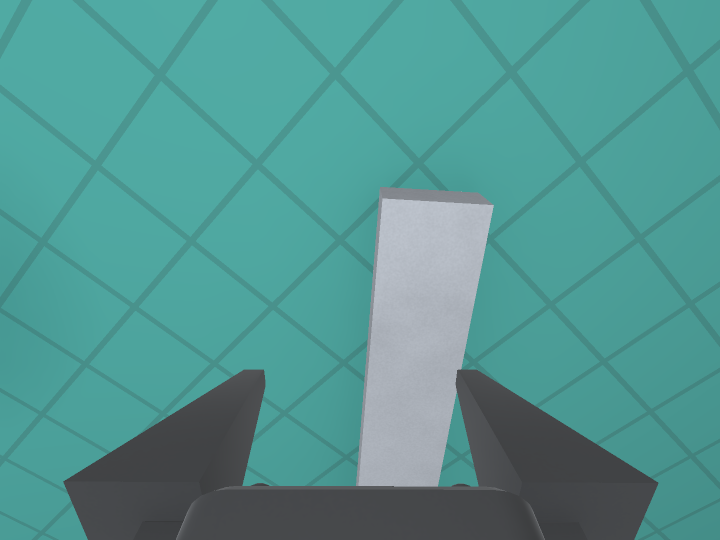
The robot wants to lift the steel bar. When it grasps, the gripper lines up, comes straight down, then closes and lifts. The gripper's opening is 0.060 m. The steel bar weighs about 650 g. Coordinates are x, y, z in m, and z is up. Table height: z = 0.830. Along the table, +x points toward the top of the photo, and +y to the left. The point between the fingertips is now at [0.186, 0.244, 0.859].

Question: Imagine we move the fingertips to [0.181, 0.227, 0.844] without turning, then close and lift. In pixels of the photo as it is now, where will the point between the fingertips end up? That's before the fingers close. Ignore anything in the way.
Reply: [408, 360]

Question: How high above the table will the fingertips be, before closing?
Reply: 0.014 m

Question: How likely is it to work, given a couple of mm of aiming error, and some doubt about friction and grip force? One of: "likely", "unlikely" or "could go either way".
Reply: could go either way
